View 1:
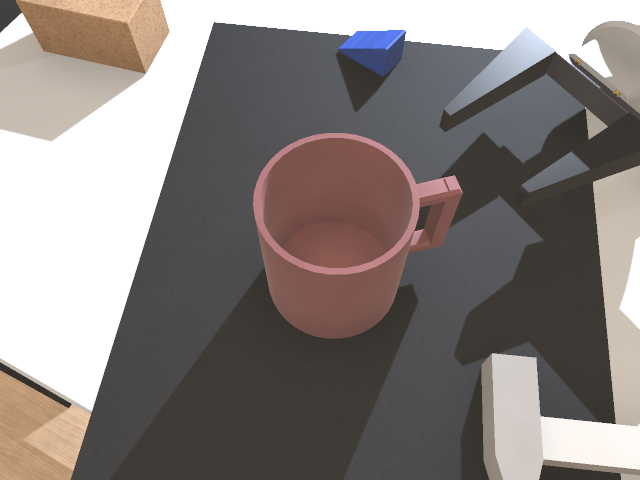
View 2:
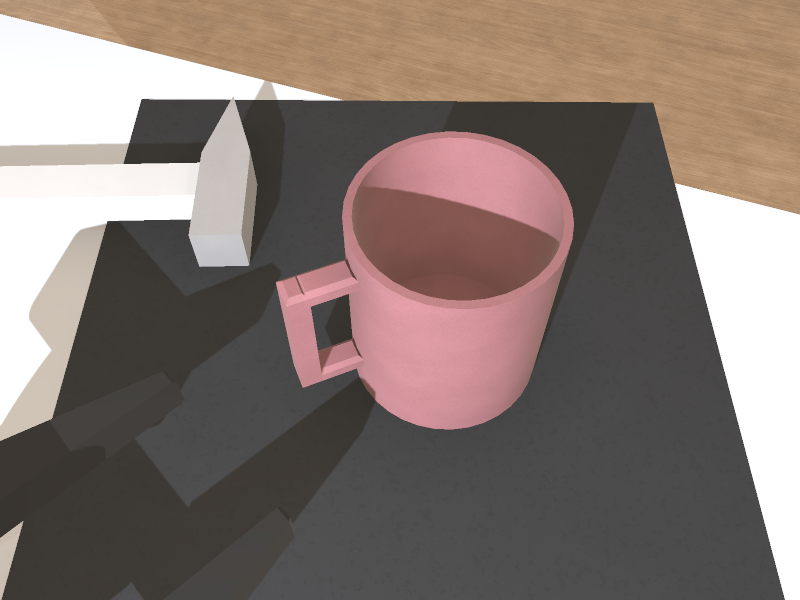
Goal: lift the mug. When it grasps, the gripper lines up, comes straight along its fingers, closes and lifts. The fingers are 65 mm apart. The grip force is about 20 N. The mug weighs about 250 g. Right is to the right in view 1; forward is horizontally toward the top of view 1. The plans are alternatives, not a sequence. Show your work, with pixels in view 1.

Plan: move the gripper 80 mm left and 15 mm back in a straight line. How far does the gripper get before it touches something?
Path of the gripper's tip: (479, 158) to (353, 177)
Height above the table: 48 mm to 48 mm
After 47 mm, a finger hits the mug at (440, 213).
Answer: About 47 mm

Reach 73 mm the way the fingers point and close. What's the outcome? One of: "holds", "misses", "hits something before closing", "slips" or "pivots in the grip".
Open fingertips: (356, 178) and (423, 254)
Their height above the table: 48 mm
Way in: clear.
The fingers overlap it by 30 mm from their tips.
Width at the pads: 44 mm
Once gripped, the pads press on it head-on.
Weight: about 250 g
Center of mass: (343, 245)
The pads can hold that.
Answer: holds

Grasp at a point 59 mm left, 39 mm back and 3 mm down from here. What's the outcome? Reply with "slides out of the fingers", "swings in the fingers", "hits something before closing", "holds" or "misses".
Open fingertips: (358, 176) and (424, 252)
Their height above the table: 45 mm
Way in: clear.
The fingers overlap it by 27 mm from their tips.
Width at the pads: 12 mm
Once gripped, the pads press on it head-on.
Weight: about 250 g
Center of mass: (343, 245)
The pads can hold that.
Answer: holds
